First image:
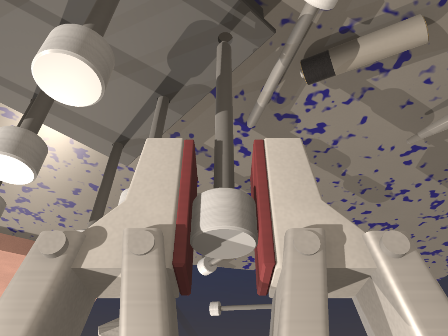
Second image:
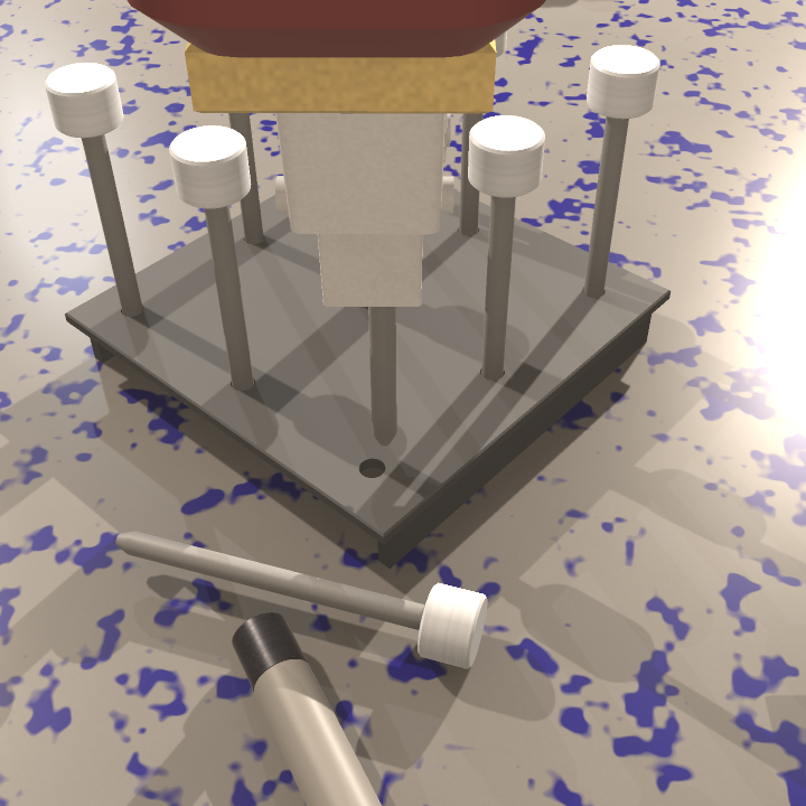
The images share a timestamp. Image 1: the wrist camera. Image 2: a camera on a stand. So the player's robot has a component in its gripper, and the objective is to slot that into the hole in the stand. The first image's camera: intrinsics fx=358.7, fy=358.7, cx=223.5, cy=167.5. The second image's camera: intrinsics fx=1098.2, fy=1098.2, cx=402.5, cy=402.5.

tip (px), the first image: (224,44)
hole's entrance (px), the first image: (225,39)
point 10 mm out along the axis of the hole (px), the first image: (224,55)
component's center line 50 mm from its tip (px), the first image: (224,160)
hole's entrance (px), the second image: (372,468)
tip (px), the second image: (384,441)
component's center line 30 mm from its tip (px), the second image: (382,323)
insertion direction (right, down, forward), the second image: [0.01, 0.73, 0.69]
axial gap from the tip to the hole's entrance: 7 mm
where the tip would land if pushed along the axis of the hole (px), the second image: (385,467)
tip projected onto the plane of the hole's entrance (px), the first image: (224,32)
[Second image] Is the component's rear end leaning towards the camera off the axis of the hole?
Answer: yes
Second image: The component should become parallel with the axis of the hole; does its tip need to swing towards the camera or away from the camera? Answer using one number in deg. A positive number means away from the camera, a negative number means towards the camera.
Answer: -2.1
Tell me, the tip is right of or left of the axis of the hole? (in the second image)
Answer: right
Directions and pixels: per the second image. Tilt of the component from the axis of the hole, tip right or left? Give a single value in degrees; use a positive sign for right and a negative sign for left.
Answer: -0.4
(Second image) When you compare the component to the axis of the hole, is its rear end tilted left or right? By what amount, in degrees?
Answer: right, 0.4 degrees
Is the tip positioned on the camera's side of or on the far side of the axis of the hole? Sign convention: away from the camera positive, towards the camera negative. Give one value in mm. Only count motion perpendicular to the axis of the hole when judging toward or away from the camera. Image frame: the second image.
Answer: 0
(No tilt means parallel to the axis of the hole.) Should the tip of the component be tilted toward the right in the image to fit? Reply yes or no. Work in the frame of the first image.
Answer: yes
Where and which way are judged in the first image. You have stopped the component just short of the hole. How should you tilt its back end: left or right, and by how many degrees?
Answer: Left, 2.1°
